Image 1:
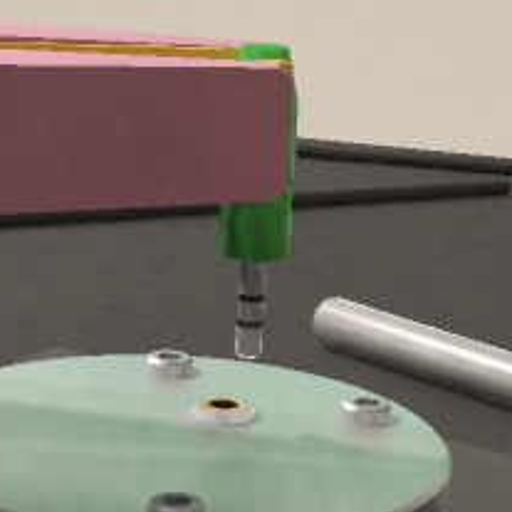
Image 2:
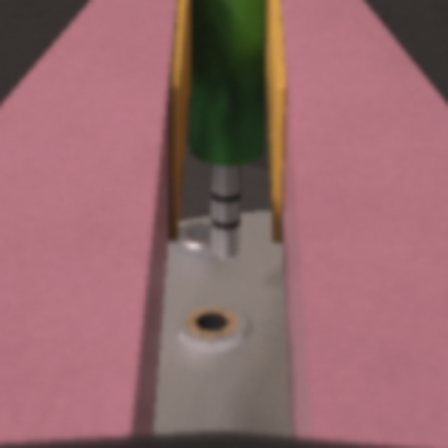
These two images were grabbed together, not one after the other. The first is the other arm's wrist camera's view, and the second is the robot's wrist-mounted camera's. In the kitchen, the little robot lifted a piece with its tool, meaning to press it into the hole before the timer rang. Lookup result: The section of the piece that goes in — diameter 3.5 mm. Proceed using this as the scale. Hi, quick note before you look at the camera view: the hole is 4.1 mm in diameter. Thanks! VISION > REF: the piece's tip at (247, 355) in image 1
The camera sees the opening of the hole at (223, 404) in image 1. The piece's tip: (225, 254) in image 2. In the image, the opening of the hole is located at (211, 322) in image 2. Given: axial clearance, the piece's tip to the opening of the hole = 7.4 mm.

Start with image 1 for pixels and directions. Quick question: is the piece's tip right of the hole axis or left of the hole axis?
Right
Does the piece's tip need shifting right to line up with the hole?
No
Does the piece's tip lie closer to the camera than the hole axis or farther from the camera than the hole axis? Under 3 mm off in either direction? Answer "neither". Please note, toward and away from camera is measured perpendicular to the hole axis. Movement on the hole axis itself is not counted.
neither
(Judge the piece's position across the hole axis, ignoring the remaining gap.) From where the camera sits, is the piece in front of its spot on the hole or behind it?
in front
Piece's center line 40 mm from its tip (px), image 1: (265, 53)
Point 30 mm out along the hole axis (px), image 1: (235, 184)
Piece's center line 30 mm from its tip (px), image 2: (228, 22)
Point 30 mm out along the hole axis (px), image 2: (214, 91)
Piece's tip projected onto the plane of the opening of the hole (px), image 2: (224, 308)
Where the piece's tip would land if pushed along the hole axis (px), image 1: (244, 409)
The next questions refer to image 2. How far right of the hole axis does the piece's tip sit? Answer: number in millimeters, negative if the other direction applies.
+2
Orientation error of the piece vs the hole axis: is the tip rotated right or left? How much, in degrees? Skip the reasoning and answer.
0°
